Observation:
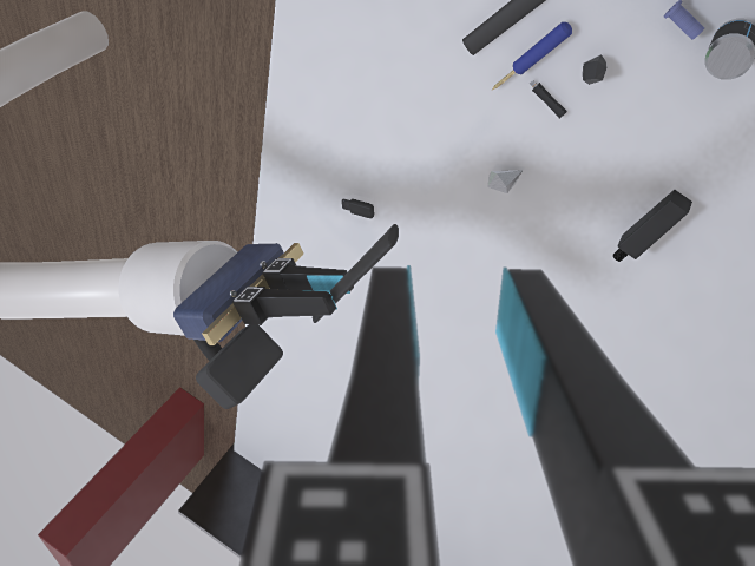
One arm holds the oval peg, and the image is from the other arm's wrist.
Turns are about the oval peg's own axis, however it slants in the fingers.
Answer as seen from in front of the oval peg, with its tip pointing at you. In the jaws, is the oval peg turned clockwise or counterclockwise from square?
Counterclockwise

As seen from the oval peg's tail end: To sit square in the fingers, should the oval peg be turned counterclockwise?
Yes
